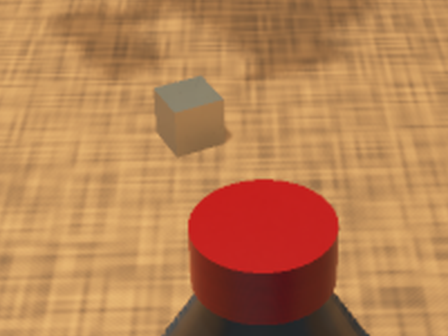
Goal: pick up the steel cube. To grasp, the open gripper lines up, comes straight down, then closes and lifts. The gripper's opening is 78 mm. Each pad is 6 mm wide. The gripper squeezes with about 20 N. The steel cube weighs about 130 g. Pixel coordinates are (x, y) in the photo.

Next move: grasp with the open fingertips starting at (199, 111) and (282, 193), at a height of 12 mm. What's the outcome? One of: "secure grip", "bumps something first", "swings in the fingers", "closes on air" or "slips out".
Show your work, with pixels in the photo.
Way in: a finger hits the steel cube at (204, 85).
Answer: bumps something first
